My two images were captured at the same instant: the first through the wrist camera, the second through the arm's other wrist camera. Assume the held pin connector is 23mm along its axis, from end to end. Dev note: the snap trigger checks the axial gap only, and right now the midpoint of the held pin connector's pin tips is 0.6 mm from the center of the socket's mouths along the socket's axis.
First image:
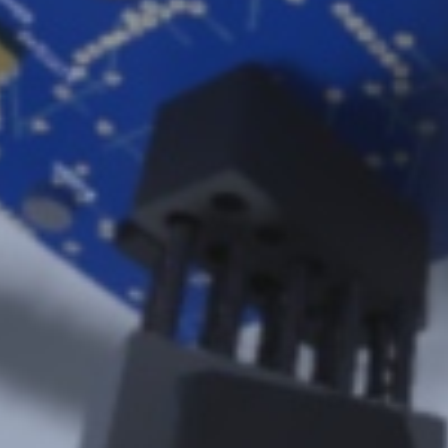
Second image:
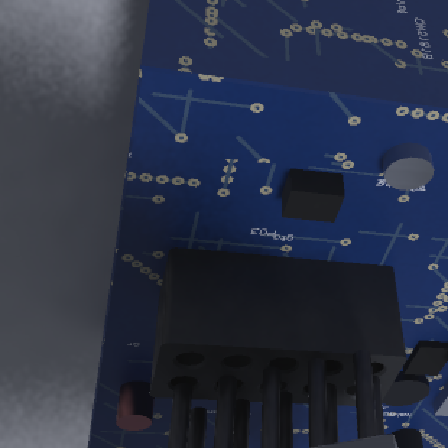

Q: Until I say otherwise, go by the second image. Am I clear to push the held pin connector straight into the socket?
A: Not yet. Swing the held pin connector's rear end 5° away from the camera, pivoting on its leading end. Twist it 28° clockwise, as seen from its rear end. Then slide it straight in.
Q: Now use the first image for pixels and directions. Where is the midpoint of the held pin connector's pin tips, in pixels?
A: (287, 280)
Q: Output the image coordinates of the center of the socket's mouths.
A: (284, 276)
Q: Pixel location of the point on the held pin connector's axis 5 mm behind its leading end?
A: (280, 331)
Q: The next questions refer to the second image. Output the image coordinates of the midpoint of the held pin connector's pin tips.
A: (278, 384)
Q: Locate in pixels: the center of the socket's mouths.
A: (278, 377)
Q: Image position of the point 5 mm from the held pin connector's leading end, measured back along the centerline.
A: (277, 425)
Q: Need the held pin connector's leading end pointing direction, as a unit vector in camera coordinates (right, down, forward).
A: [-0.07, -0.63, 0.77]
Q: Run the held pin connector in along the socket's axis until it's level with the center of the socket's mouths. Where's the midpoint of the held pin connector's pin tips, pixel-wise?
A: (278, 379)
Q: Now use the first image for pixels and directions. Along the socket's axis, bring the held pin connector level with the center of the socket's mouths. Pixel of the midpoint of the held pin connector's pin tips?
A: (288, 274)
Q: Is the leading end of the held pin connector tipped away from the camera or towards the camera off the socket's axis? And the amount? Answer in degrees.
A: 5° towards
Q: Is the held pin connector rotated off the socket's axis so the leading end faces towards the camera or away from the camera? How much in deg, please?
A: 5° towards
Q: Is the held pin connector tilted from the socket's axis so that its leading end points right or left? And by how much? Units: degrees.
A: 1° right
